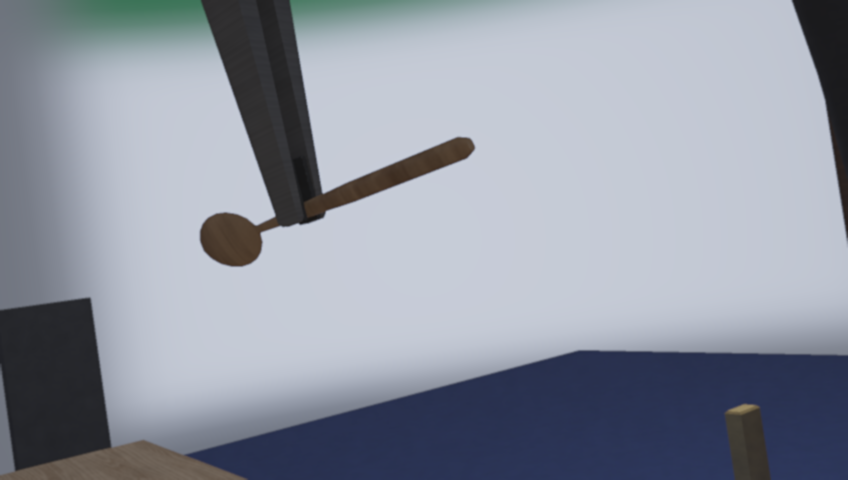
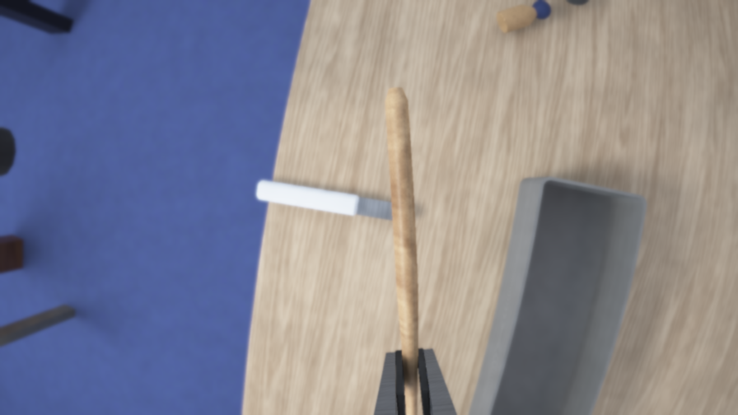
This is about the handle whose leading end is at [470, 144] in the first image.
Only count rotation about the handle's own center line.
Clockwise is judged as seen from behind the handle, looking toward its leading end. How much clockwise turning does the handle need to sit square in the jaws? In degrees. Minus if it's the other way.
-24
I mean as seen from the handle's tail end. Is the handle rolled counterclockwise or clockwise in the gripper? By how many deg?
clockwise, 24°
